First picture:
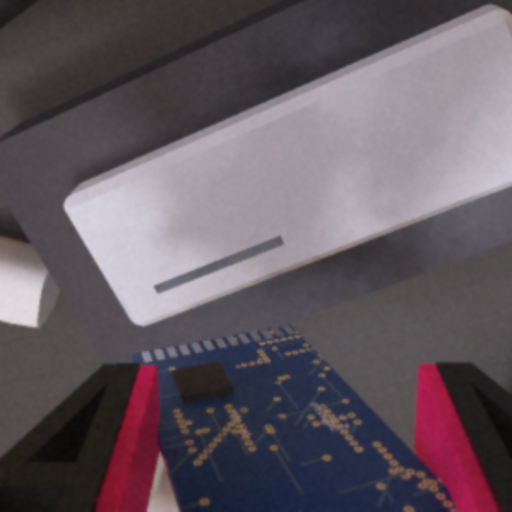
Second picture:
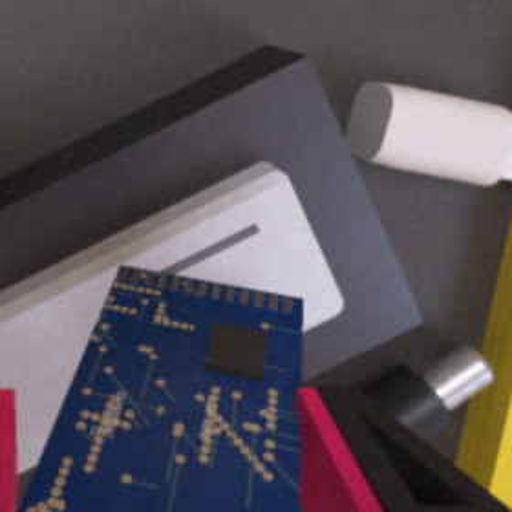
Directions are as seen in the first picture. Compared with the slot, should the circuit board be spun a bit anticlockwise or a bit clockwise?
anticlockwise
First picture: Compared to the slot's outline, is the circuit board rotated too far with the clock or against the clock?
with
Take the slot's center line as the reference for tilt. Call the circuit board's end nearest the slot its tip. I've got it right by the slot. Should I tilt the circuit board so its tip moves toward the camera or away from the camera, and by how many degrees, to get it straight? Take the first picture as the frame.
Tip toward the camera, 19°
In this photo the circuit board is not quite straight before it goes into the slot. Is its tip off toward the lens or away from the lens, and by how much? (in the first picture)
Away from the lens, 19°
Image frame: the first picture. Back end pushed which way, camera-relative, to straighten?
Away from the camera.
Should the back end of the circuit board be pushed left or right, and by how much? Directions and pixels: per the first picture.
Left, 20°
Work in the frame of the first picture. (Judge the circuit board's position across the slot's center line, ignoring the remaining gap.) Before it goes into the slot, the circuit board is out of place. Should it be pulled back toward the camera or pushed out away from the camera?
Pulled back
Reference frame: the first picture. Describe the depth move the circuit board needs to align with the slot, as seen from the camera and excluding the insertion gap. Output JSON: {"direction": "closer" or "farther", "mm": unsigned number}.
{"direction": "closer", "mm": 4}
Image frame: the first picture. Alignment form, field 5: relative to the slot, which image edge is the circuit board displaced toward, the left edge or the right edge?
Right edge
